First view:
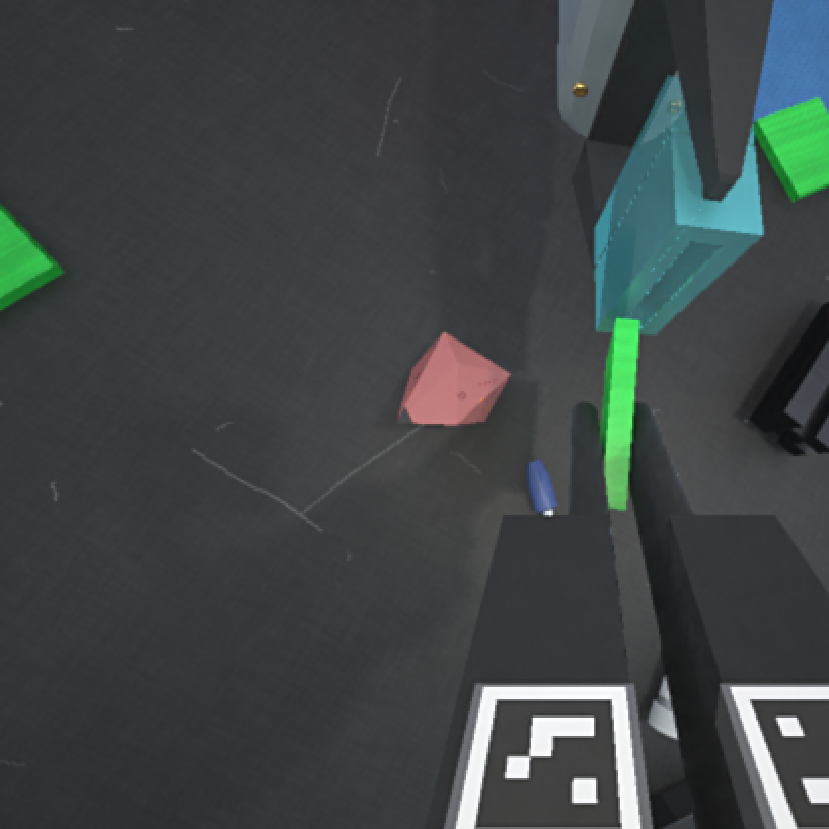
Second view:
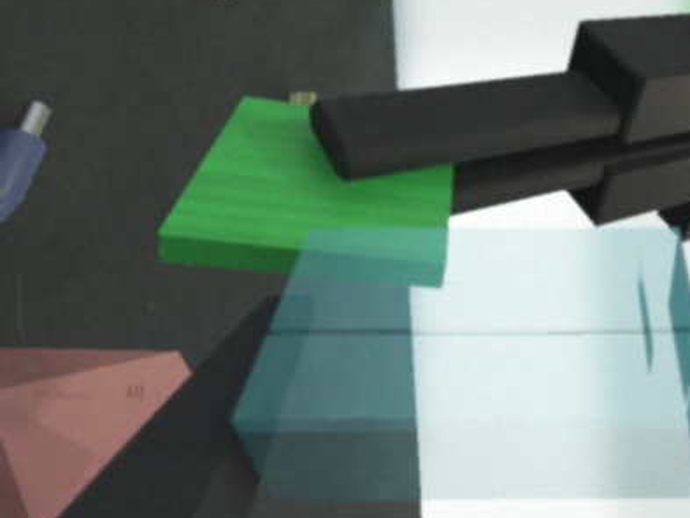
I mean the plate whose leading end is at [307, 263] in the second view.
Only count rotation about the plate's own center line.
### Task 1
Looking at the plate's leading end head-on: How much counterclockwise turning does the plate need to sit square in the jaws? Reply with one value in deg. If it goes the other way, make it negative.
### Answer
0
